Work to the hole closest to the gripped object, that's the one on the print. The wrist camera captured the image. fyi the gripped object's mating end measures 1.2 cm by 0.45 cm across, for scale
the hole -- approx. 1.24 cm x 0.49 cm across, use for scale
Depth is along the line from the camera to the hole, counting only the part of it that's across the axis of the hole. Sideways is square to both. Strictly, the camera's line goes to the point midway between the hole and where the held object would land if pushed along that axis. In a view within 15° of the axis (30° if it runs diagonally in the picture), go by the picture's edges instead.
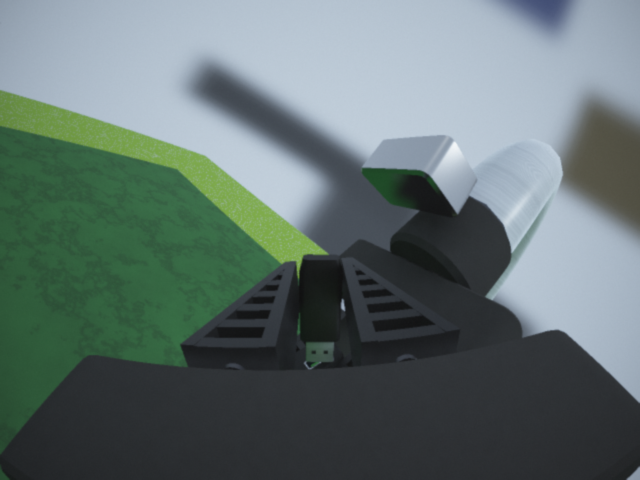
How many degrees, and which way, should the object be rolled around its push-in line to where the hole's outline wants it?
26° counterclockwise.

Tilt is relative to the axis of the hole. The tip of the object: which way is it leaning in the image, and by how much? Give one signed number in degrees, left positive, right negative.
23°

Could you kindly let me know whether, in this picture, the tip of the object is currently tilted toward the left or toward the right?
The tip is tilted toward the left.

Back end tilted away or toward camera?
away

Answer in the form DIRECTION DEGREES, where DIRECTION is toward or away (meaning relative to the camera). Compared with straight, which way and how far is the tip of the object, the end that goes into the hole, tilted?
toward 4

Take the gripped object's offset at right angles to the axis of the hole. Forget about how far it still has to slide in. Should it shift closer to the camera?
No

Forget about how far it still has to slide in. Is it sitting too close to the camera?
Yes
